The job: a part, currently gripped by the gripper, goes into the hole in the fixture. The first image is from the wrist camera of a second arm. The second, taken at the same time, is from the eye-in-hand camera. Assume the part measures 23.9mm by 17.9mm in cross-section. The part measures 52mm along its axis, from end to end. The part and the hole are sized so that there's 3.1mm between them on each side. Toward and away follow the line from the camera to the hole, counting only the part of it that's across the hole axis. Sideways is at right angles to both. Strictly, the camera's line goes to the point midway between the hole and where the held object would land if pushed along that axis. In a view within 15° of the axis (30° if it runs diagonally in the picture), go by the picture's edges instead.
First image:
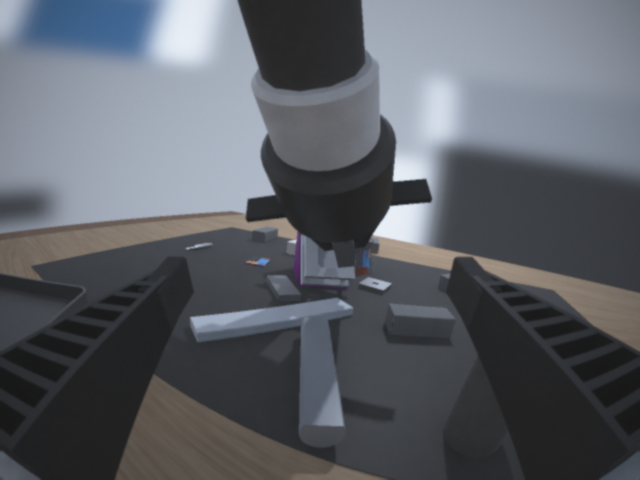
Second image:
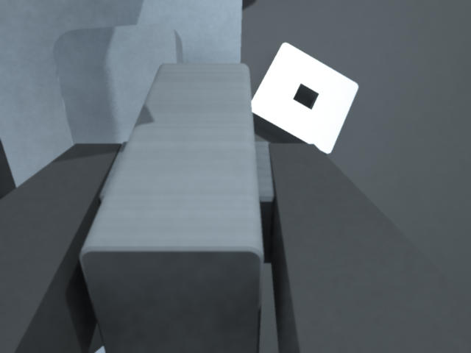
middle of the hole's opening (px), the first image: (329, 253)
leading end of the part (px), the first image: (346, 256)
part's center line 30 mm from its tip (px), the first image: (343, 242)
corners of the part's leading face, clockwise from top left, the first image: (336, 246), (354, 244), (356, 266), (337, 268)
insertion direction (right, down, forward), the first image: [-0.21, 0.46, 0.86]
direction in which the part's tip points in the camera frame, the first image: [0.14, 0.46, 0.87]
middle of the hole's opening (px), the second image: (127, 102)
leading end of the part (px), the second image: (205, 118)
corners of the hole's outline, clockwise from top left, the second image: (47, 31), (181, 21), (187, 155), (78, 174)
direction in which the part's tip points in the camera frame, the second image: [0.00, -0.55, 0.83]
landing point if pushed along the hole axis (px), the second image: (198, 108)
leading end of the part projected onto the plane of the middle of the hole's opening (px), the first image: (344, 258)

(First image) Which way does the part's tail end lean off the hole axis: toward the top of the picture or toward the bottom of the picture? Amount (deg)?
0 degrees

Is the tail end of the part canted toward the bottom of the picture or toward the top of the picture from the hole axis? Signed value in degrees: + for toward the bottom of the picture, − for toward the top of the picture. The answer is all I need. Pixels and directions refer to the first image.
0

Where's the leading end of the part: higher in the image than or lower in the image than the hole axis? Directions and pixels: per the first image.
lower

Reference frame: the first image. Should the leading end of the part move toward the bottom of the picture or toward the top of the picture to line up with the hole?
up

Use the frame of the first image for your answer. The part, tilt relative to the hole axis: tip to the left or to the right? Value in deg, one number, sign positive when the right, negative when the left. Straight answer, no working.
20

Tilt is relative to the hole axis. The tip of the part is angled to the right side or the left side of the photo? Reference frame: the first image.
It is angled to the right side.

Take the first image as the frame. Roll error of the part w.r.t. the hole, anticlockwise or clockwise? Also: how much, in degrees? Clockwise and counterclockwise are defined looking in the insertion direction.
anticlockwise, 1 degree

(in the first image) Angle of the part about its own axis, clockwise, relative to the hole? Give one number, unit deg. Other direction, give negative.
-1

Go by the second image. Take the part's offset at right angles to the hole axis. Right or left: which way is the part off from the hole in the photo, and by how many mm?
Right, 12.7 mm

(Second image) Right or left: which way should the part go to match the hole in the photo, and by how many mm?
Left, 12.7 mm
